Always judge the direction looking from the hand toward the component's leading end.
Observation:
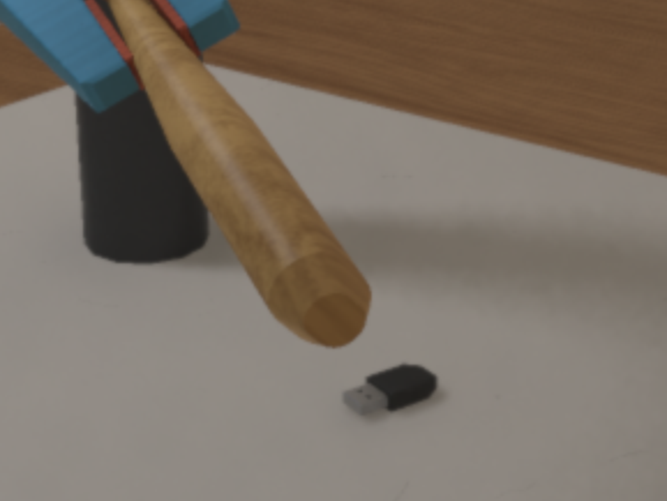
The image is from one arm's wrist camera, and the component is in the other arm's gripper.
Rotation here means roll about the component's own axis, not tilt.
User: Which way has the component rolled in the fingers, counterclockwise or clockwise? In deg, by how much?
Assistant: 17° clockwise
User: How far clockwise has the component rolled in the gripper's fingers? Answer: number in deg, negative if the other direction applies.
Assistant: 17
